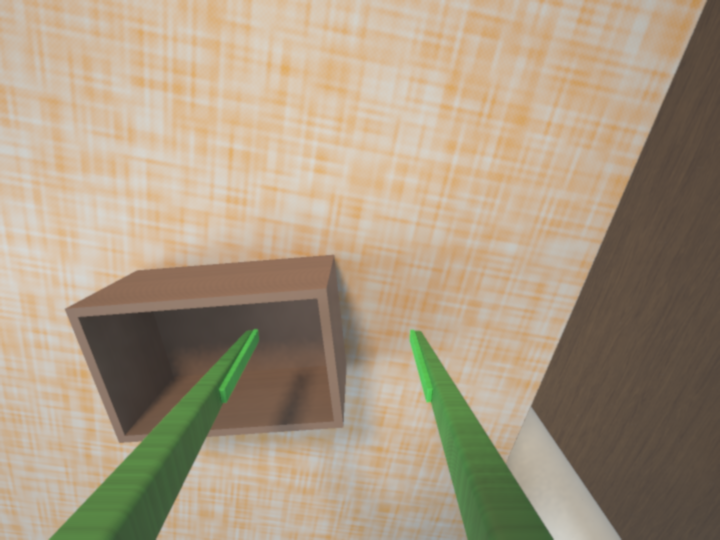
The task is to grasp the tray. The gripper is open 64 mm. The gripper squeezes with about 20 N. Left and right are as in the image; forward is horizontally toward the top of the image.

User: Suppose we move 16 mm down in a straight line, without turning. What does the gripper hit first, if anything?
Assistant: Nothing
